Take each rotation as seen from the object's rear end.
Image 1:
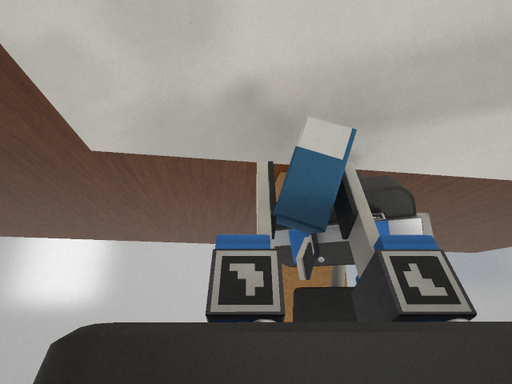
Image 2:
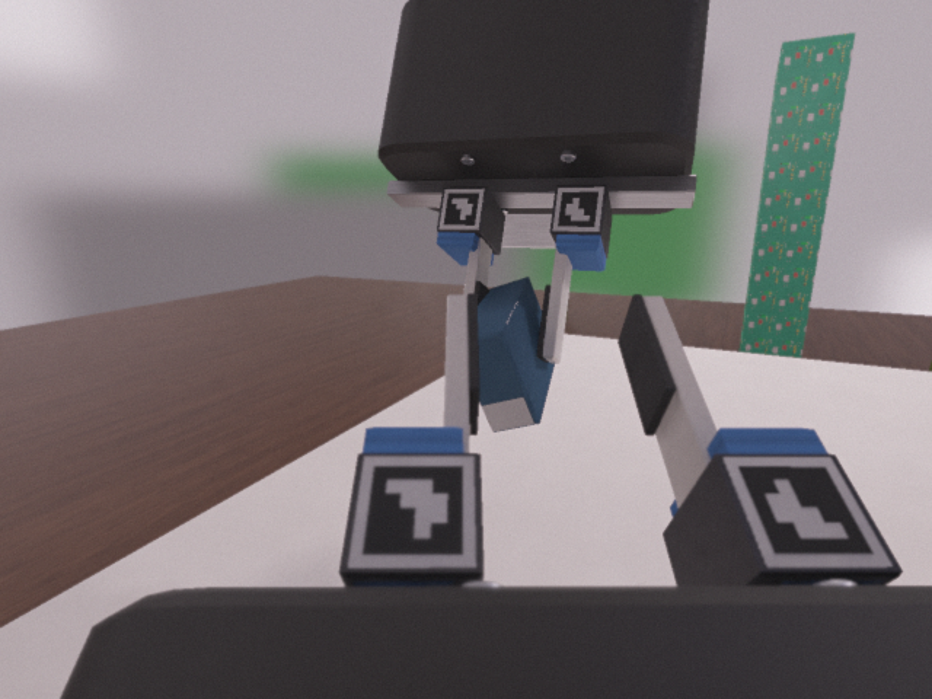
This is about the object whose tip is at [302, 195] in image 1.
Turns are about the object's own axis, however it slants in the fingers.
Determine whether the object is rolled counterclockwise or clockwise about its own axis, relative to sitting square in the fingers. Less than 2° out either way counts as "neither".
clockwise
